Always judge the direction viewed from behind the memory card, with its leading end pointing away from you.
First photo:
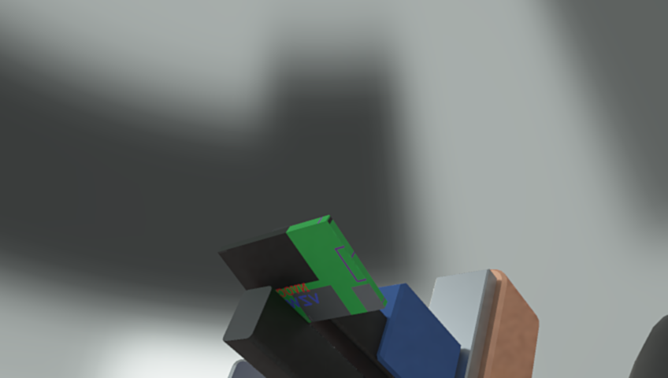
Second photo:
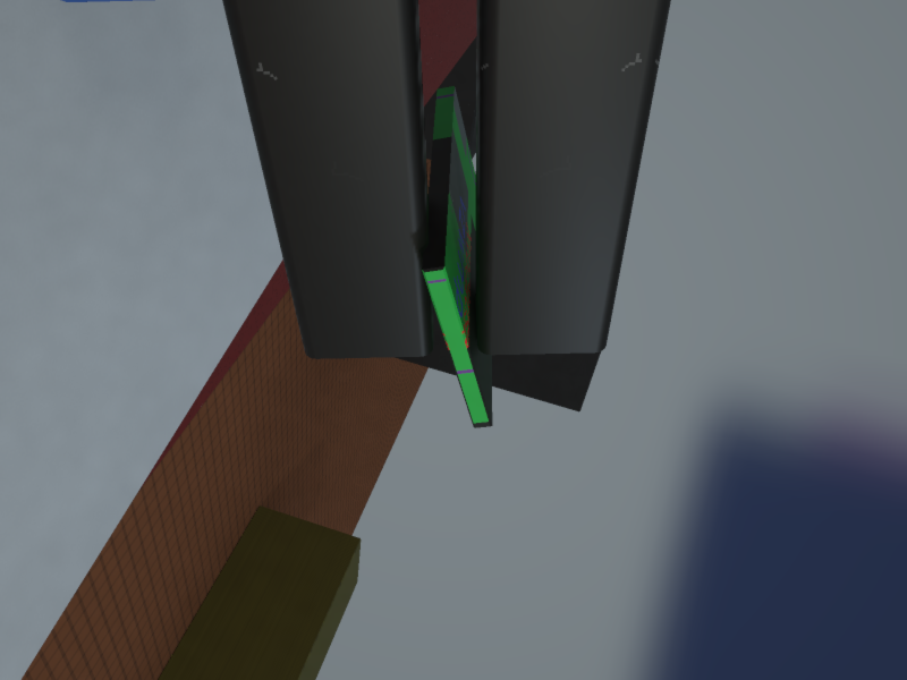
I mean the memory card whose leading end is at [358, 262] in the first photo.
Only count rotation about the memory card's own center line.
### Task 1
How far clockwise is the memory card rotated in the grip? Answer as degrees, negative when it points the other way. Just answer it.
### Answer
-11
